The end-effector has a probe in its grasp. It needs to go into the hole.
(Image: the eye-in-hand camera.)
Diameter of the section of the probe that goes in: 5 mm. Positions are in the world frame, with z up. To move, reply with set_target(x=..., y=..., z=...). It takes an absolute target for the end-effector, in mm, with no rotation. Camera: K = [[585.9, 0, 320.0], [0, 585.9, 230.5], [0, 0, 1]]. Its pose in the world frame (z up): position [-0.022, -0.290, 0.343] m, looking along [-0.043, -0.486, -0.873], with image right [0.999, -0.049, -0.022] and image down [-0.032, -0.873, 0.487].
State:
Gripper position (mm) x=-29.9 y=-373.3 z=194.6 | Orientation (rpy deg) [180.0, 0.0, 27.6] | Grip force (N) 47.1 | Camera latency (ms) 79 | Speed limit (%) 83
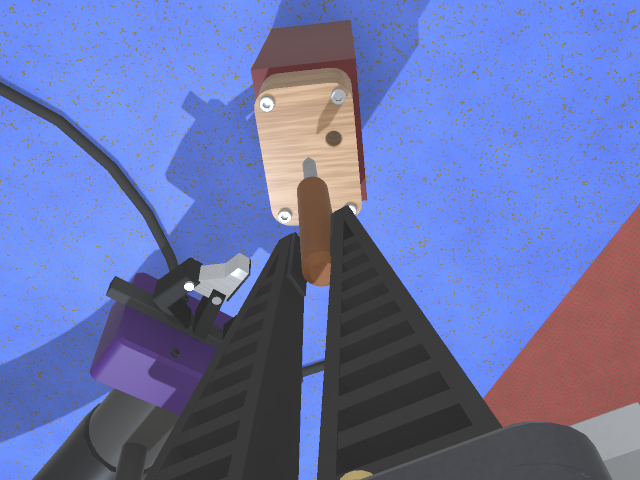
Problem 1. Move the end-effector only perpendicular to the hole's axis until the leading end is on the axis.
set_target(x=-19.7, y=-369.5, z=194.6)
